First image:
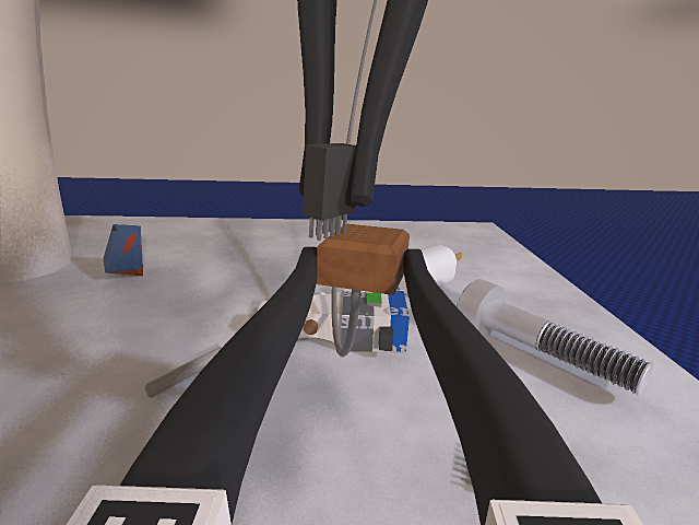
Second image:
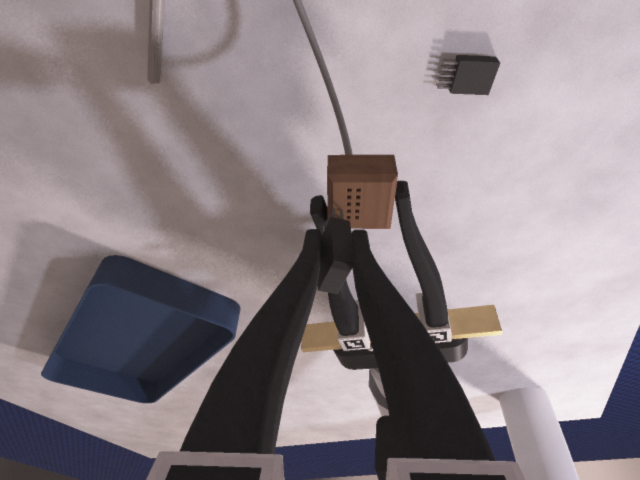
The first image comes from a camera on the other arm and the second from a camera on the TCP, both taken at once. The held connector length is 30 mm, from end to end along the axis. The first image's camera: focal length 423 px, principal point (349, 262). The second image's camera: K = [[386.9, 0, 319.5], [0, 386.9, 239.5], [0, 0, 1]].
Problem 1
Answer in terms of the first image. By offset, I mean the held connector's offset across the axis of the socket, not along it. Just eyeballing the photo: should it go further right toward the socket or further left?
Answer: It should go further right.

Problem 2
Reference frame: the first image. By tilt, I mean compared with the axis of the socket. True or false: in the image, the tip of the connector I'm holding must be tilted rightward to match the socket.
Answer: True

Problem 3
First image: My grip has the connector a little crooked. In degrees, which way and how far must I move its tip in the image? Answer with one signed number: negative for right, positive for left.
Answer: -3°

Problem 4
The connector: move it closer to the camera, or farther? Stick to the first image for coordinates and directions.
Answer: Farther

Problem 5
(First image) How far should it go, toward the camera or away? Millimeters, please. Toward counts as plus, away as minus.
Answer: -6 mm

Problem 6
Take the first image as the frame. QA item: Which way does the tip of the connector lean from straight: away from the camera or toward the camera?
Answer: The tip leans 2° away from the camera.

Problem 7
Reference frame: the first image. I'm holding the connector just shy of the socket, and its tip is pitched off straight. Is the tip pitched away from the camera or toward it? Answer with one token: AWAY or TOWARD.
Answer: AWAY

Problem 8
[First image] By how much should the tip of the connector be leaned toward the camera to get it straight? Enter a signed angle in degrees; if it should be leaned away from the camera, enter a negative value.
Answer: 2°
